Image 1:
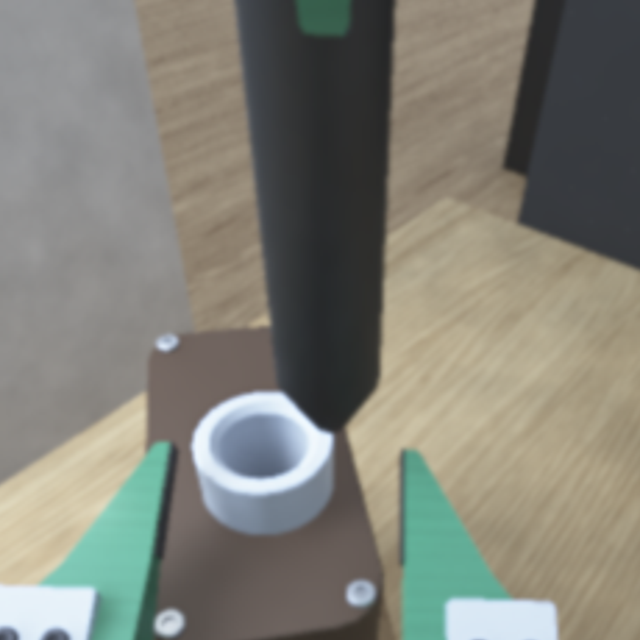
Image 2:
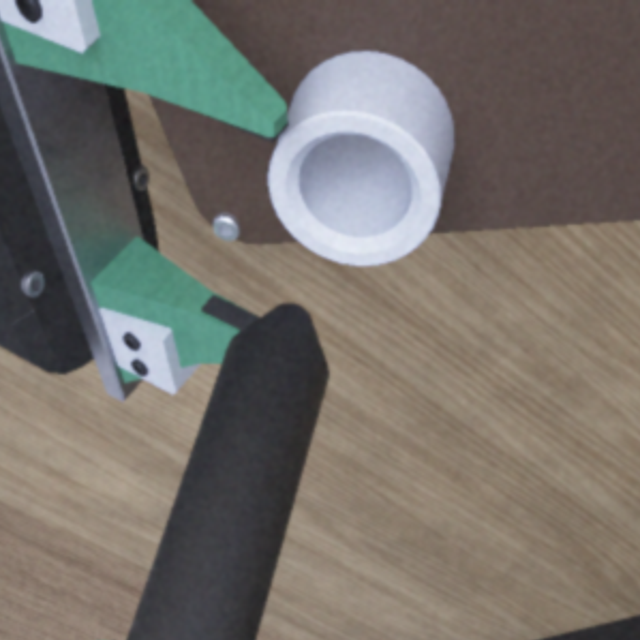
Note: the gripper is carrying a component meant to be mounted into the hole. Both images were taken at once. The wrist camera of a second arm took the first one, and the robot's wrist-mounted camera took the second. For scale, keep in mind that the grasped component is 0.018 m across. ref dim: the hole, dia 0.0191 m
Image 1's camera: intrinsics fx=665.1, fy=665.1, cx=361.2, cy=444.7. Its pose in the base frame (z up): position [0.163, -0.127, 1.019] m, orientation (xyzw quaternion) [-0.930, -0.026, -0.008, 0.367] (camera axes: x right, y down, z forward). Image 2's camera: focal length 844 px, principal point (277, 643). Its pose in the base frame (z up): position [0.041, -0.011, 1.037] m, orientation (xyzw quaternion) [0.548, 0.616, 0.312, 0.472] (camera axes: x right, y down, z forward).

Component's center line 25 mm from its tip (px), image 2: (256, 432)
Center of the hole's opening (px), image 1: (263, 438)
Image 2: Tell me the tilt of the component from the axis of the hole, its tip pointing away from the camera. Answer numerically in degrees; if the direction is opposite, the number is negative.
1
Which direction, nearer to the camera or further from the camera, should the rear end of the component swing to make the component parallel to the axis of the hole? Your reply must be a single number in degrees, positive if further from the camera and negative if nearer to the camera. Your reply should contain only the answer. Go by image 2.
1
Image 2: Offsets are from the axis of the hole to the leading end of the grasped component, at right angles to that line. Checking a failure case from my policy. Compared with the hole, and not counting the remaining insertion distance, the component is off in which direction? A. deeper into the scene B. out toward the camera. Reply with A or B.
A
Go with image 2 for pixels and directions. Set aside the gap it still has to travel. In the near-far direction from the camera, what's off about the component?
It's too far from the camera.
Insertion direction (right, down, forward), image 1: [-0.03, 0.68, 0.73]
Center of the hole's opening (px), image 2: (352, 196)
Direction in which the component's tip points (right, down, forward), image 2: [0.24, -0.89, 0.38]
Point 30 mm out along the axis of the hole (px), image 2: (311, 338)
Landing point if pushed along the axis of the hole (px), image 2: (310, 260)
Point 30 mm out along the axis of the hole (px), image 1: (251, 319)
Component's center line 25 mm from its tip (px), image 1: (326, 305)
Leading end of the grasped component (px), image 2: (292, 318)
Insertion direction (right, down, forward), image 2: [0.24, -0.90, 0.36]
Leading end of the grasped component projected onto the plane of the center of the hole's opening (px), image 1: (329, 469)
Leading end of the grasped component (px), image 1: (329, 419)
